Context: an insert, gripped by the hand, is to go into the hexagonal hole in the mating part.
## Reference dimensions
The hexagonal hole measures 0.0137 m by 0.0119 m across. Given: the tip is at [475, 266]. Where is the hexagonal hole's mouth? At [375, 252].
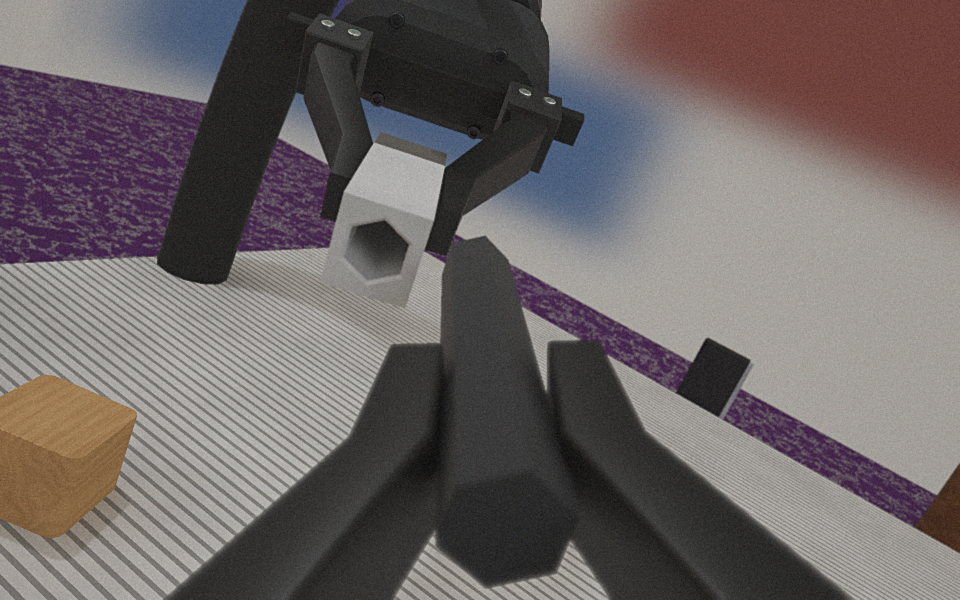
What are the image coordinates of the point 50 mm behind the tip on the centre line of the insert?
[488, 374]

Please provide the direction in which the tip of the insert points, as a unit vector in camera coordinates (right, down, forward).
[-0.04, -0.33, 0.94]

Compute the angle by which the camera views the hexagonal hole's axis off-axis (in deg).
22.7°

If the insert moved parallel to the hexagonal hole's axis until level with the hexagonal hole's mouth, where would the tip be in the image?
[475, 261]

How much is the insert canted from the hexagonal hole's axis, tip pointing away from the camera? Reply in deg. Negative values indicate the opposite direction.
6.1

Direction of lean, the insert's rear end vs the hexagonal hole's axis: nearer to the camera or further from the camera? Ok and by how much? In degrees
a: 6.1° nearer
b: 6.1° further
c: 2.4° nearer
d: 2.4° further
a

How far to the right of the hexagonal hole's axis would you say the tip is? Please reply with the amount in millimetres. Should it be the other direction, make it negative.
19.8

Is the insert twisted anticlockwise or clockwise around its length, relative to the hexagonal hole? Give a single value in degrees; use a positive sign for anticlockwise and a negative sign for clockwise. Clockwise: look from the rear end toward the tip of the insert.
1.0

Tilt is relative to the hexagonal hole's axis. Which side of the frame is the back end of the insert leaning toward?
Right

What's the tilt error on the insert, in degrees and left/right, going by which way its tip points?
1.6° left
